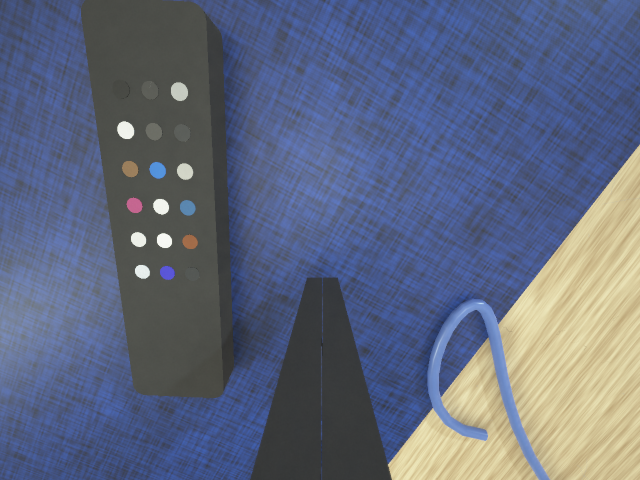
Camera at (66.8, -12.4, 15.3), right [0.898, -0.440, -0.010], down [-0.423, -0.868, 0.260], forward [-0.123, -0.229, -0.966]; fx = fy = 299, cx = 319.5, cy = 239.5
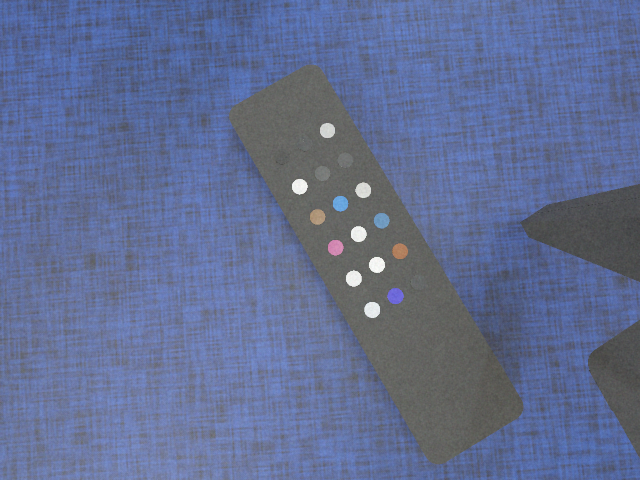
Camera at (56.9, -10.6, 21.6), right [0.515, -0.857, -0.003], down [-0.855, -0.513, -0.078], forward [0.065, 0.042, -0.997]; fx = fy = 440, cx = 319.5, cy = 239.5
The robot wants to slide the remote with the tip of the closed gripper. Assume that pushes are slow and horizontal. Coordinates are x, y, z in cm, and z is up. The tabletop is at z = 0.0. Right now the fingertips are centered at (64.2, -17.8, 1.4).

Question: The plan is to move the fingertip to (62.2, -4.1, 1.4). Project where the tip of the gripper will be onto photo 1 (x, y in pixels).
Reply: (132, 21)

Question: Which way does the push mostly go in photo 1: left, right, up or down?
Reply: up

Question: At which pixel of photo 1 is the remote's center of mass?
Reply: (173, 227)

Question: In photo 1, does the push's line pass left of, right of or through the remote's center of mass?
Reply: Right of it

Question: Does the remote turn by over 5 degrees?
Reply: Yes.
